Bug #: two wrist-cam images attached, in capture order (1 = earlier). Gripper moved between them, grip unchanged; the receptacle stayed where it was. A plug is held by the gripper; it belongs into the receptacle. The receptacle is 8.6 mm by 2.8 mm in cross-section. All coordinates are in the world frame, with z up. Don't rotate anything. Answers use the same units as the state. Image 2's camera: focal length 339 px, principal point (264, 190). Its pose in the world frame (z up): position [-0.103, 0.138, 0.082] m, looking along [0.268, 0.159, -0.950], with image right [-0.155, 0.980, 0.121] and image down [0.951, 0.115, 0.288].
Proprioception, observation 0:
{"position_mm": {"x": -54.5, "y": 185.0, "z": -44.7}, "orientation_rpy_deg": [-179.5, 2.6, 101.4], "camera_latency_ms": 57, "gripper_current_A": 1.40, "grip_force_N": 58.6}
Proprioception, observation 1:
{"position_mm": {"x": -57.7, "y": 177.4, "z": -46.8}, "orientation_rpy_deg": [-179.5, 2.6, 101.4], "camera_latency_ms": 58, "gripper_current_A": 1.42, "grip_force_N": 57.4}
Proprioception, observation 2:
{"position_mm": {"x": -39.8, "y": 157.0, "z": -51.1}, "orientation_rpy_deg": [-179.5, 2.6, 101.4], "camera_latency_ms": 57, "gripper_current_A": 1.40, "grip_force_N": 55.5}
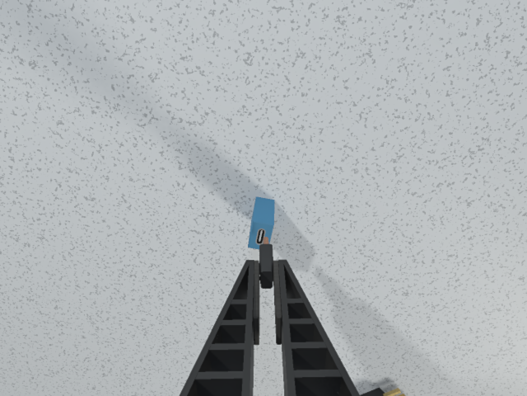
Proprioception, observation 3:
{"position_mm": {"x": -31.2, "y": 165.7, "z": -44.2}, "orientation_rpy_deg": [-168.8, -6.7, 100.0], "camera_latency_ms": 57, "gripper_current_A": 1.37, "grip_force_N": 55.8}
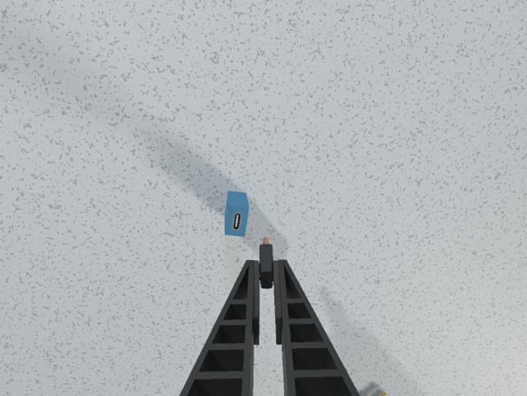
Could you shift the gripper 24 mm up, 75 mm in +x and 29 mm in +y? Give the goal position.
{"x": 43.8, "y": 194.7, "z": -20.2}

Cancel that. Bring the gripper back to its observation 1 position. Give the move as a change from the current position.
{"x": -26.5, "y": 11.7, "z": -2.6}
